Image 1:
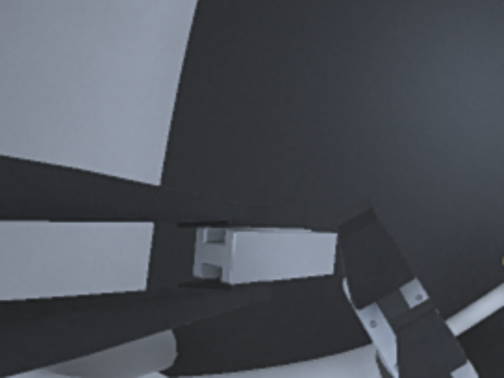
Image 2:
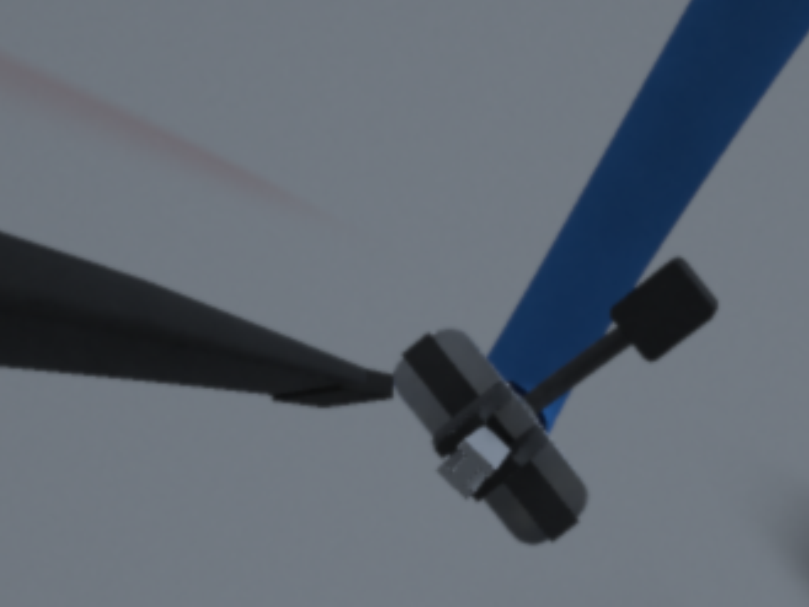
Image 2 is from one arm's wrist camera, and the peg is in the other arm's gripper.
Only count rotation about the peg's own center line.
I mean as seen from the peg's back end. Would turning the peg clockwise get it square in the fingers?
No

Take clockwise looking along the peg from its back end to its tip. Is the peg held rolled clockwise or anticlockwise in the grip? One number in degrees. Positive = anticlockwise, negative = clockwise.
-8

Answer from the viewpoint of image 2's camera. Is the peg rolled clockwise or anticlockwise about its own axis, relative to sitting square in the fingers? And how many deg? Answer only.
Anticlockwise, 8°

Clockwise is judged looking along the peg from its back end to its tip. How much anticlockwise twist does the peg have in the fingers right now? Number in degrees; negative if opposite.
-8
